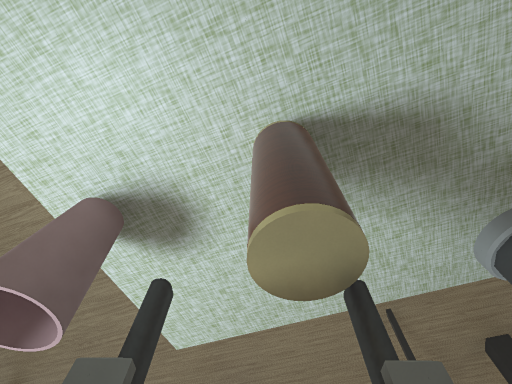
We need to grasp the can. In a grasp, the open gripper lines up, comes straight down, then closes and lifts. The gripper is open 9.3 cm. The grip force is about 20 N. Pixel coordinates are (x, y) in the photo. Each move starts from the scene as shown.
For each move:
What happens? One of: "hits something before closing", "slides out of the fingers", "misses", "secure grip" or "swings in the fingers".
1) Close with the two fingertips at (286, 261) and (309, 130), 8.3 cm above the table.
secure grip
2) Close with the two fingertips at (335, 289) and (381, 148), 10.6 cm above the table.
slides out of the fingers
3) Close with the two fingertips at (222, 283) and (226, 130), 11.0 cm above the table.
misses
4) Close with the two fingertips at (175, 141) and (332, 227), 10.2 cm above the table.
hits something before closing
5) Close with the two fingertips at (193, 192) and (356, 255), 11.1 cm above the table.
secure grip
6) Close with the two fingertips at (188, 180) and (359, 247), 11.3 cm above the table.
secure grip
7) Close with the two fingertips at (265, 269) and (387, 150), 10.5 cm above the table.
secure grip
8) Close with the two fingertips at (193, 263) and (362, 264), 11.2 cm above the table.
slides out of the fingers
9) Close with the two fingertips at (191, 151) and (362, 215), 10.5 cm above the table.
slides out of the fingers
